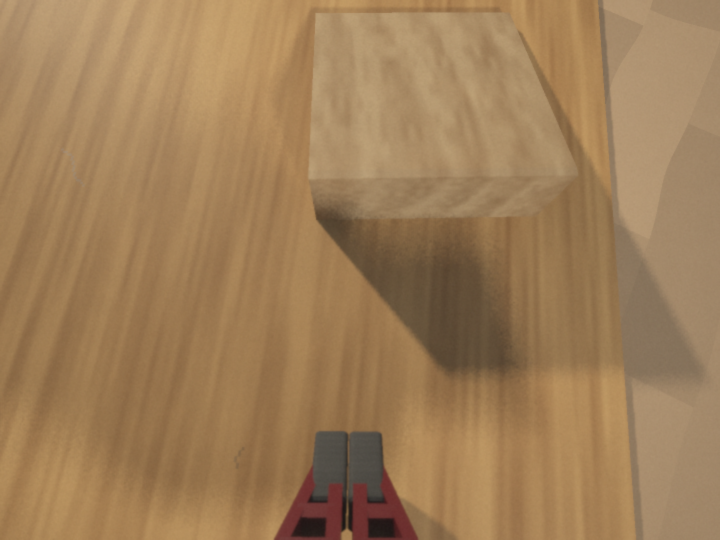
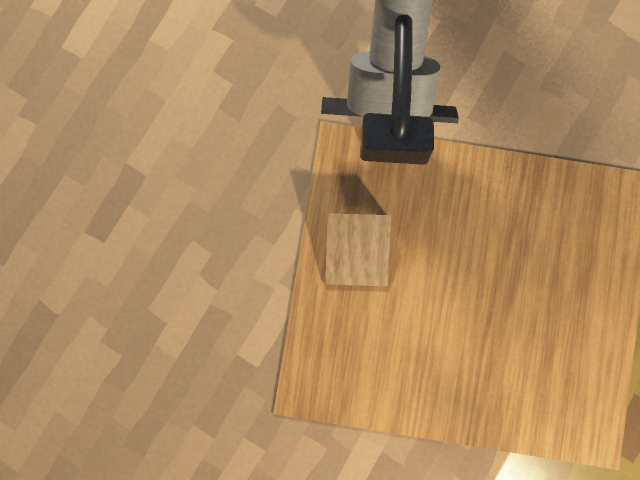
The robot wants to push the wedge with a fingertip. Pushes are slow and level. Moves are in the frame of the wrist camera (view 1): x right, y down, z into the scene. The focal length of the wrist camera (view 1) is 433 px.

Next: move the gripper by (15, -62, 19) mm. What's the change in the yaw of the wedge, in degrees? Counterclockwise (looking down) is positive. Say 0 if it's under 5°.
0
